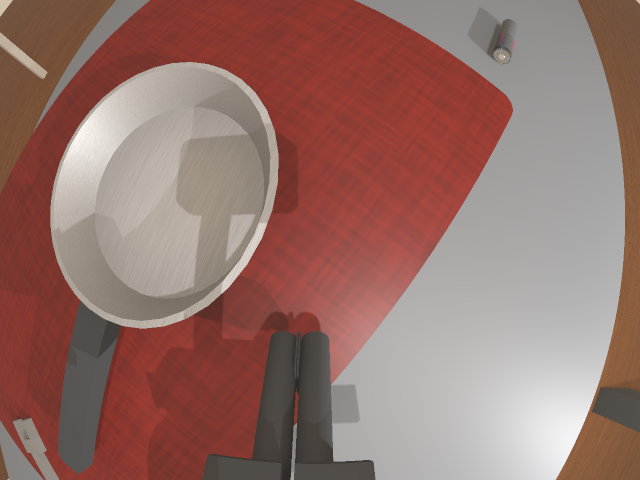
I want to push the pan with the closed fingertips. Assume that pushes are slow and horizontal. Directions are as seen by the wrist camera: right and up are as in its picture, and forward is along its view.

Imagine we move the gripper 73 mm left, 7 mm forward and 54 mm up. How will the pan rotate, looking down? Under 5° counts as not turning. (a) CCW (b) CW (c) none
c
